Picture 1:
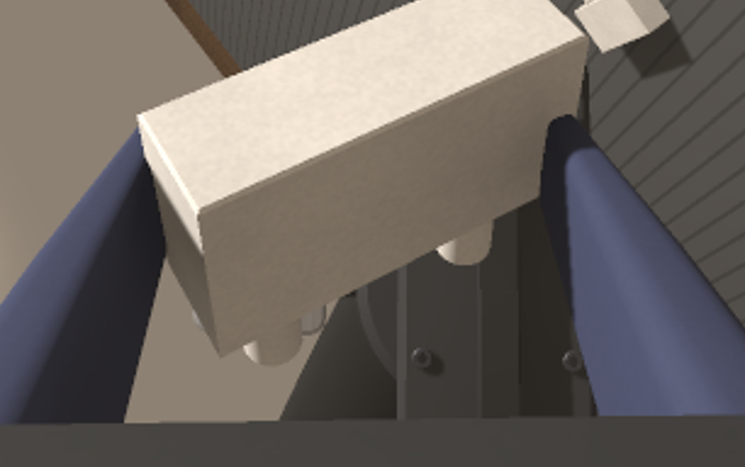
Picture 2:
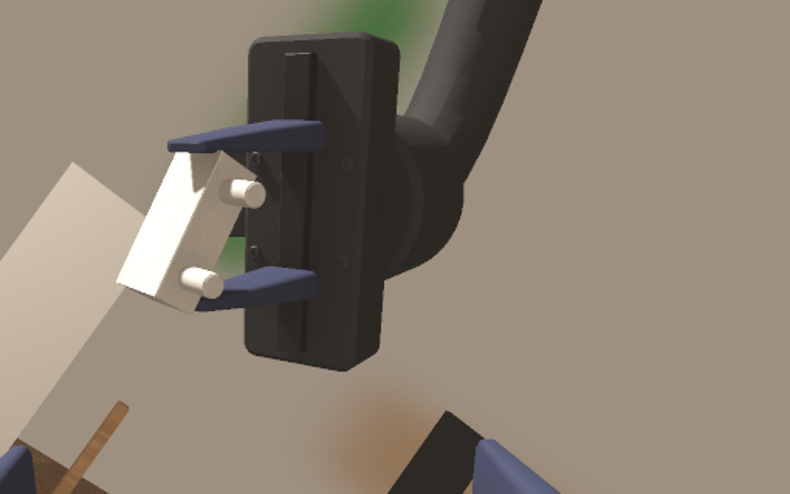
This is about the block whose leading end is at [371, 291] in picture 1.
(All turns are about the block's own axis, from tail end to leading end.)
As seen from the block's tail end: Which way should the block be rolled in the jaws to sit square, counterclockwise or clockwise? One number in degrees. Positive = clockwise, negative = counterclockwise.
30
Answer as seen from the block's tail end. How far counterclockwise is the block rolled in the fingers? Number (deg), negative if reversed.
30
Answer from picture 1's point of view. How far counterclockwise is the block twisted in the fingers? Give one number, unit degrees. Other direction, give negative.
30
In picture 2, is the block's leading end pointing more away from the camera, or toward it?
Toward
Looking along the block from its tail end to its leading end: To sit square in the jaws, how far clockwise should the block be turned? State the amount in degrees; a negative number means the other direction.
30
